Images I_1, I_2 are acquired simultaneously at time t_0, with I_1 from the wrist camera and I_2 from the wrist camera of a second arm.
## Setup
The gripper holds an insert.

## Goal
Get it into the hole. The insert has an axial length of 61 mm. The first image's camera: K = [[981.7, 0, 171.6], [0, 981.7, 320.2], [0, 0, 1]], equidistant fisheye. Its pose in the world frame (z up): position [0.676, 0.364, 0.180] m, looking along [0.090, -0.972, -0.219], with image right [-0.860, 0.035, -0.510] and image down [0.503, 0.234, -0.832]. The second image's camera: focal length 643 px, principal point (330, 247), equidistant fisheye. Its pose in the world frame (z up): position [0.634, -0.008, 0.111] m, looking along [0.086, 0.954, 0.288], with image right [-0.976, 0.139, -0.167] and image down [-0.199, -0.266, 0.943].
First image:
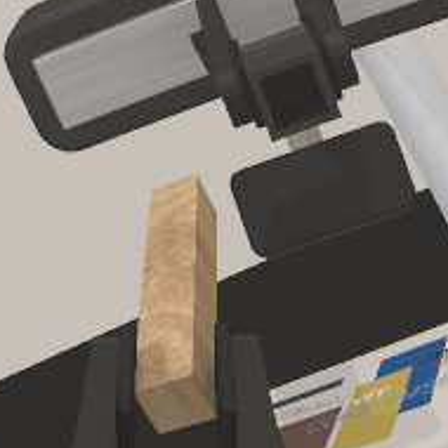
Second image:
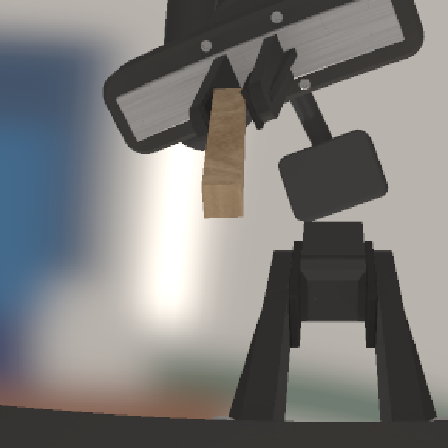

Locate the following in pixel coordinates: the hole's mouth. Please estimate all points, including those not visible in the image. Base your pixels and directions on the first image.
(295, 96)
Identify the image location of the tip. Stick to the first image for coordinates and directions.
(183, 201)
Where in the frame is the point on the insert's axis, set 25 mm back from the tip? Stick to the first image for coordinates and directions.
(180, 272)
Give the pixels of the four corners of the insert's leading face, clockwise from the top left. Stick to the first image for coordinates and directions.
(150, 190), (197, 173), (216, 212), (171, 228)
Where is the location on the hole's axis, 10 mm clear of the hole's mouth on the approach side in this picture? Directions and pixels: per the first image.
(301, 111)
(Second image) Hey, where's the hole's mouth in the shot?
(333, 246)
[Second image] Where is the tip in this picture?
(222, 201)
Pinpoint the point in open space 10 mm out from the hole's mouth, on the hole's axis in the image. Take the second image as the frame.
(333, 229)
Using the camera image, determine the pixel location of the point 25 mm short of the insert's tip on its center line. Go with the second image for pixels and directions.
(225, 154)
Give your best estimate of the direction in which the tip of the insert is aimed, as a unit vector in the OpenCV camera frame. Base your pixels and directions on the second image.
[0.10, 0.63, -0.77]
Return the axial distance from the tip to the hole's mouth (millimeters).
1.5
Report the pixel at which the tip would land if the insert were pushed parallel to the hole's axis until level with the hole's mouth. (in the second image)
(221, 204)
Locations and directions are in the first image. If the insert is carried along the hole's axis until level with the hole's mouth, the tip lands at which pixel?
(183, 198)
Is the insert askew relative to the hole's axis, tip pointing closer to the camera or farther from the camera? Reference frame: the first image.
Closer
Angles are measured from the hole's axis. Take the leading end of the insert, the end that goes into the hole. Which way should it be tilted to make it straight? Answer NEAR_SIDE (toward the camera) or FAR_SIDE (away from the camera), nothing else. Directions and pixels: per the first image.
FAR_SIDE
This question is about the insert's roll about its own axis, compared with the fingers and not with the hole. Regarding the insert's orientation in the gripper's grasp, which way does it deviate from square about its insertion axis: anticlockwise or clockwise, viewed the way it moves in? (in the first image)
Anticlockwise
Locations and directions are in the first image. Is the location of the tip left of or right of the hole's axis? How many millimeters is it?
27.3 mm left
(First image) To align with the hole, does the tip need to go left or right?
Right
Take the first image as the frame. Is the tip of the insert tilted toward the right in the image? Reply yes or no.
yes
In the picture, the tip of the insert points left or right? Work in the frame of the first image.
right
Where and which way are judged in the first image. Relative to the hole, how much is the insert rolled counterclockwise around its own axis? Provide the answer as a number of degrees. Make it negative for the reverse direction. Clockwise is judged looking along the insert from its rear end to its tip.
+2
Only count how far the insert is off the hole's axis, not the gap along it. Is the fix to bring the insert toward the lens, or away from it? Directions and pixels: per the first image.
Toward the lens, 17.9 mm.
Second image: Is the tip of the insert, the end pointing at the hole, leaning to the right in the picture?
Yes
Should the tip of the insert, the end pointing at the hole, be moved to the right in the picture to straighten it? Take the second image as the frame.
No
